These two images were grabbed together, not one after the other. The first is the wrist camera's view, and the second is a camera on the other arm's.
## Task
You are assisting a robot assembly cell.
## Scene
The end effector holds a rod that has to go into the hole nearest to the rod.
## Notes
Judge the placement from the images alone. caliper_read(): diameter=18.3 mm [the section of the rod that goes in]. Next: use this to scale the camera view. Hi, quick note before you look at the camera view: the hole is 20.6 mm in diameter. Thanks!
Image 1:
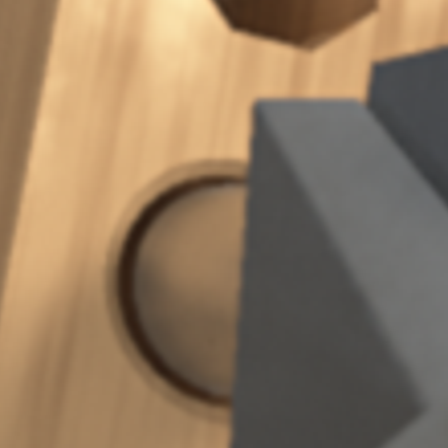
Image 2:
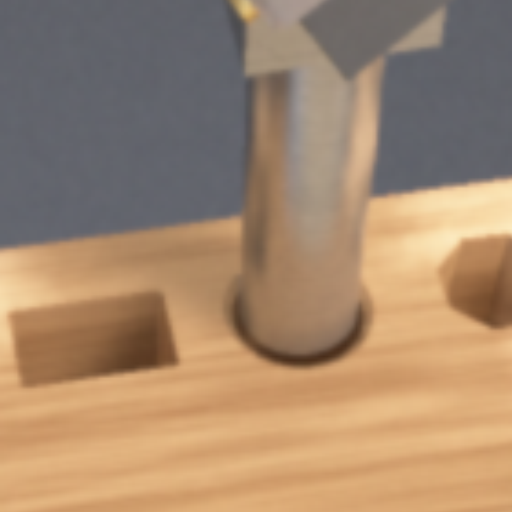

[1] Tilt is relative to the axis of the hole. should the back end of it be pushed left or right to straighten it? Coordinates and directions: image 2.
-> right
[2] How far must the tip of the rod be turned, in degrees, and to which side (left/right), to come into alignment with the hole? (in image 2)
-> 2 degrees, left
